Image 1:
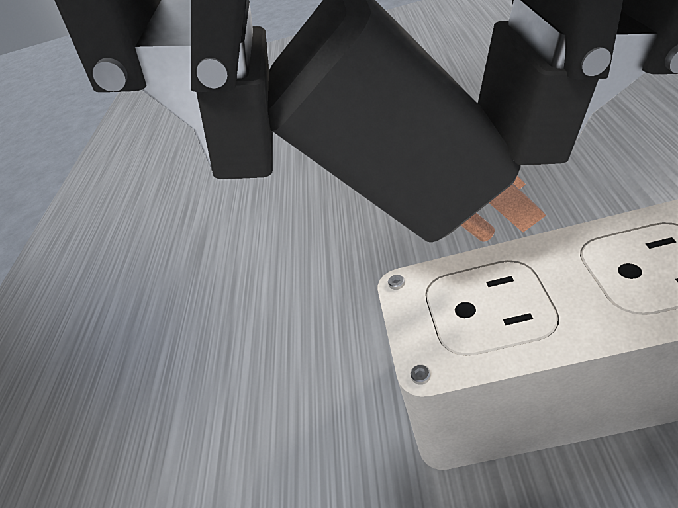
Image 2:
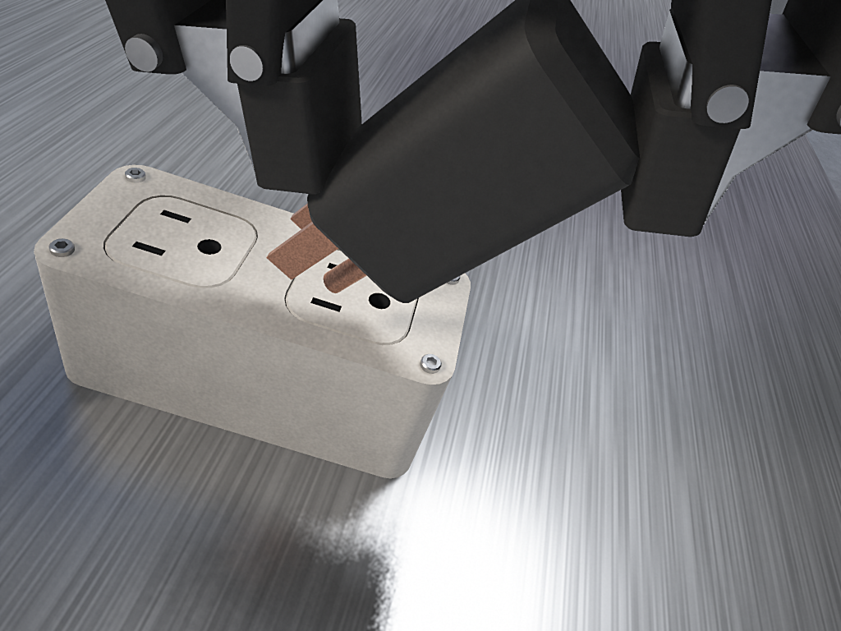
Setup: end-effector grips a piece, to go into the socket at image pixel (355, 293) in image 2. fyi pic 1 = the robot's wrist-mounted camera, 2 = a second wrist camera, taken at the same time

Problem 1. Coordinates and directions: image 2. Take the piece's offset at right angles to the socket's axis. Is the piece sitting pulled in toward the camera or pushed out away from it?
Pulled in toward the camera, 10.6 mm.
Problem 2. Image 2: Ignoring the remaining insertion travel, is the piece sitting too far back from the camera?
No.
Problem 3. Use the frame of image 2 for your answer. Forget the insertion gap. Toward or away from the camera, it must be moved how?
Away from the camera
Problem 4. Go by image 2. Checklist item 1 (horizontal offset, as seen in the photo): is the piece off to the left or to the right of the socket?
Left
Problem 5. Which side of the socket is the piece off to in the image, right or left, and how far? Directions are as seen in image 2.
Left, 10.7 mm
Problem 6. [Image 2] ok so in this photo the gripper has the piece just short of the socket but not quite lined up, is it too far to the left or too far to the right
too far to the left
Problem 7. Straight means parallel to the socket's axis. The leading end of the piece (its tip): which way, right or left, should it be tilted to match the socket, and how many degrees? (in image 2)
Right, 33°
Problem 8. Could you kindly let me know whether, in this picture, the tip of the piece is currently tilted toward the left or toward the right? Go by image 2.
The tip is tilted toward the left.
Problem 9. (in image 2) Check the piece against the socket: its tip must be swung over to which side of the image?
Right
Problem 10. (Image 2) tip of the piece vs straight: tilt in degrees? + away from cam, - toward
+7°
